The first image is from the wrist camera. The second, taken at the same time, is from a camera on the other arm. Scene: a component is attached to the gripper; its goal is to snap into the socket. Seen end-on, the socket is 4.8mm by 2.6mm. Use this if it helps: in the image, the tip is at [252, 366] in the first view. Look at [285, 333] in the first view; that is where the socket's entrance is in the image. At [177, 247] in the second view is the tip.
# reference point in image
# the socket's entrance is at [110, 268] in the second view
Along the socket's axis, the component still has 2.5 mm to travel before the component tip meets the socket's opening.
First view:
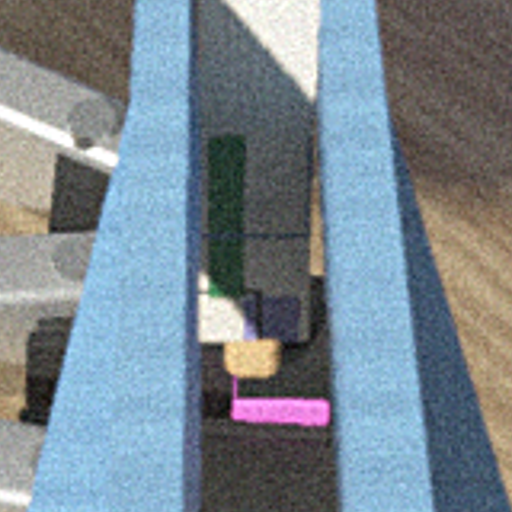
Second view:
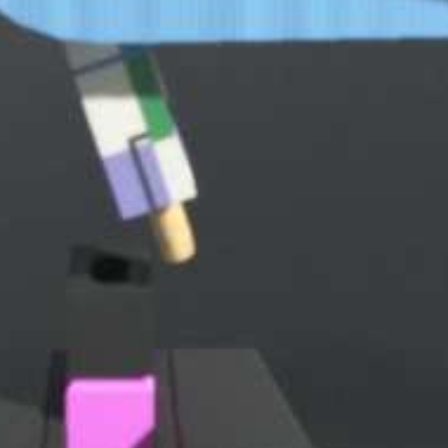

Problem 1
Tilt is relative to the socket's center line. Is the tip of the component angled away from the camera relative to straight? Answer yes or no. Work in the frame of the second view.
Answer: yes
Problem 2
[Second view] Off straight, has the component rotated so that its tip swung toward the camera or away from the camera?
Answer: Away from the camera
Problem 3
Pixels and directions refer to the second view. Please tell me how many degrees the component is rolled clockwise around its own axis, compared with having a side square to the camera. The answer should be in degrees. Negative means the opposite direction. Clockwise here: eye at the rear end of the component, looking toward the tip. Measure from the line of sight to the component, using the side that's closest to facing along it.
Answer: 4
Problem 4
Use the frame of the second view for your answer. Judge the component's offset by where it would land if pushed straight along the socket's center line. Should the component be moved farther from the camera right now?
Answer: Yes
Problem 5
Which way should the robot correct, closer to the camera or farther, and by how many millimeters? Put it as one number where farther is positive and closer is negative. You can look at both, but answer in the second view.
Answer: +2.5 mm
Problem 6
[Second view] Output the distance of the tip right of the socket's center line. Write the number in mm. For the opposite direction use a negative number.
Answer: 4.5
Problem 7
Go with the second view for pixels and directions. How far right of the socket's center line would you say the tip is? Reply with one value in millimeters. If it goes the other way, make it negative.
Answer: 4.5
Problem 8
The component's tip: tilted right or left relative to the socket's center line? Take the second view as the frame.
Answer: Right
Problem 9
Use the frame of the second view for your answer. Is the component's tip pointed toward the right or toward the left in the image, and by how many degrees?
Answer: Toward the right, 18°
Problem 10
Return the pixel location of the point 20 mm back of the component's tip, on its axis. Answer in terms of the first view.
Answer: [255, 153]
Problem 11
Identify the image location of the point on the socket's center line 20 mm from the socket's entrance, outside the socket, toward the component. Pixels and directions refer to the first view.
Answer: [297, 187]
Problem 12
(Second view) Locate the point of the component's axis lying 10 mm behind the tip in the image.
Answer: [130, 107]
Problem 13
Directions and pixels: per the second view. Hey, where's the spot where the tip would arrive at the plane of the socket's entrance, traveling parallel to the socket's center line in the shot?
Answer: [177, 284]
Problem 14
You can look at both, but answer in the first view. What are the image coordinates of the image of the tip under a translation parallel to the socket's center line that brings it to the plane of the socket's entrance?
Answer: [251, 382]
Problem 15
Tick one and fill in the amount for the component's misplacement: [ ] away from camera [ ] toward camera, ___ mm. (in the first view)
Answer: Toward camera, 4.6 mm
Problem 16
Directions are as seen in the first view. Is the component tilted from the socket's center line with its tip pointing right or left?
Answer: Right
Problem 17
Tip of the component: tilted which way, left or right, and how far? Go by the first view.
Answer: 2° to the right
